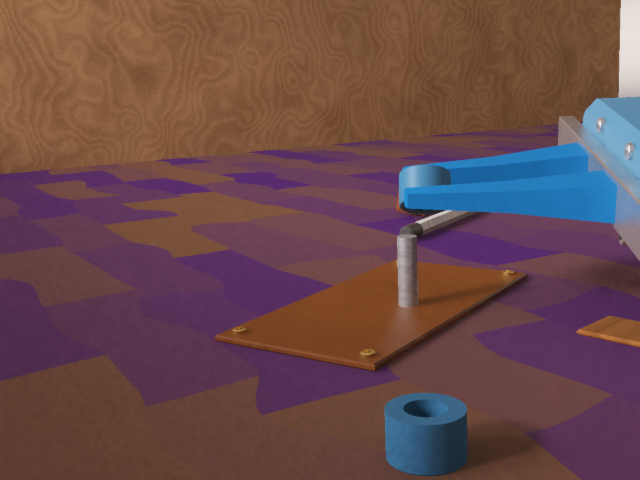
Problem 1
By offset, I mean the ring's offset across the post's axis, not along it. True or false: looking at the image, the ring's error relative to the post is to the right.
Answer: True
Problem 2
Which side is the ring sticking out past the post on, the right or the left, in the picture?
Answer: right
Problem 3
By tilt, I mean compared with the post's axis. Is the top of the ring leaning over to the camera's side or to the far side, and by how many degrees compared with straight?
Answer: To the far side, 30 degrees.
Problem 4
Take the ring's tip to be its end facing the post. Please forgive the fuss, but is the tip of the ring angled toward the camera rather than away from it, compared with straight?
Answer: Yes
